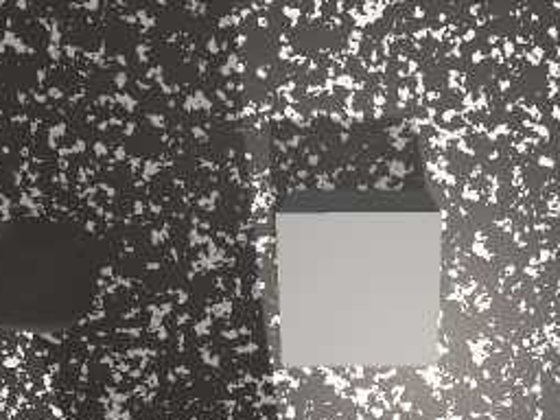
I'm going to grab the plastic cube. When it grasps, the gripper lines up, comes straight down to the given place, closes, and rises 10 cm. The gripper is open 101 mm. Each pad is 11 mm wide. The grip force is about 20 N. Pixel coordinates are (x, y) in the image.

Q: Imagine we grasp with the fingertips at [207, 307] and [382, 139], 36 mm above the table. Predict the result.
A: It slips out as the fingers close.
